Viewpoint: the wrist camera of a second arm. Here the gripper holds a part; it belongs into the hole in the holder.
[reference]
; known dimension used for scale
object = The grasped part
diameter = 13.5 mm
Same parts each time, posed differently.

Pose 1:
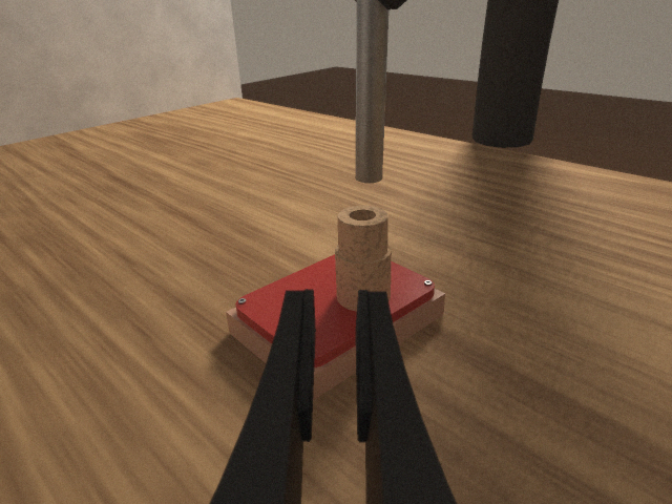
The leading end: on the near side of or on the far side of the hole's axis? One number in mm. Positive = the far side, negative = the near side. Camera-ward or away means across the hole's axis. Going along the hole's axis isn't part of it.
-1

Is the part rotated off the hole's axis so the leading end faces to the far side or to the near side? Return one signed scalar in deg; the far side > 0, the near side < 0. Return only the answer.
+3

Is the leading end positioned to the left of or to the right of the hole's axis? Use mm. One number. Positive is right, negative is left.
+3
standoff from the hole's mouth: 21 mm

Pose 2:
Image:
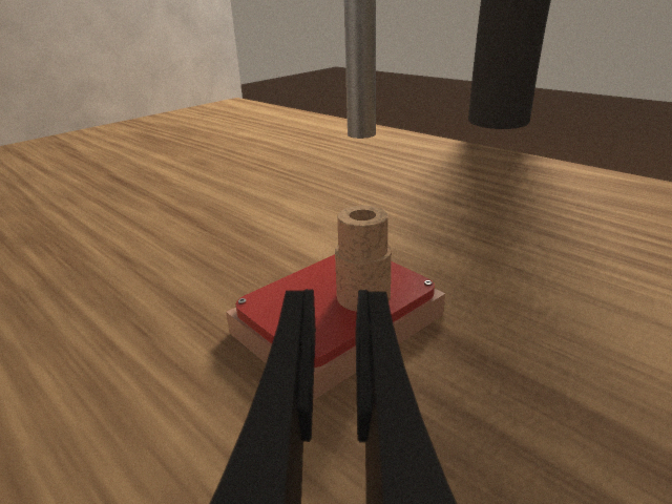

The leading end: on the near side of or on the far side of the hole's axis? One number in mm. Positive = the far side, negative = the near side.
0

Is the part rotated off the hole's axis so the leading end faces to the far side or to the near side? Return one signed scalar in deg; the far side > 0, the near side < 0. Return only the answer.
0

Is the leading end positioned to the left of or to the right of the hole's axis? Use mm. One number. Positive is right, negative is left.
0
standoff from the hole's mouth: 42 mm

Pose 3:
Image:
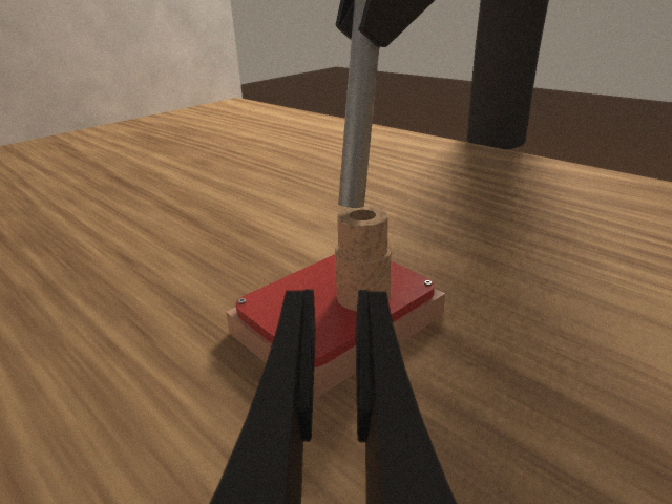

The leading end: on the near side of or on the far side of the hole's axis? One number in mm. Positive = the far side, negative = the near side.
+1

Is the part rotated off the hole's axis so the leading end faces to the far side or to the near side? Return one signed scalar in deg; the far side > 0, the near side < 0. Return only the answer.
-11

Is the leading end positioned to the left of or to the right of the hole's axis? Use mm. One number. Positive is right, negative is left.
-6
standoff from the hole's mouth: 5 mm

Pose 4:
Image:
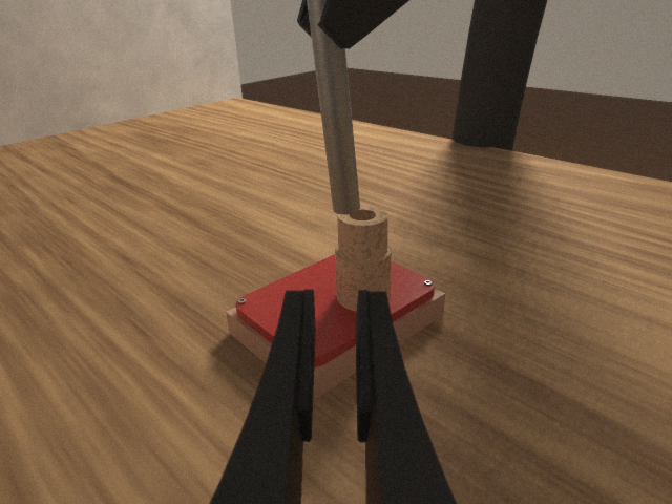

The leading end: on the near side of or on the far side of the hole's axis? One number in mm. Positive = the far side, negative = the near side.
-10

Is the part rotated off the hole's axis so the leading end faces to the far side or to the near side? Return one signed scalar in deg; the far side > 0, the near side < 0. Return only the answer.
+3

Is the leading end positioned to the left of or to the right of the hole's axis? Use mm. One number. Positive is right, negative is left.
-8
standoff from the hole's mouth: 8 mm
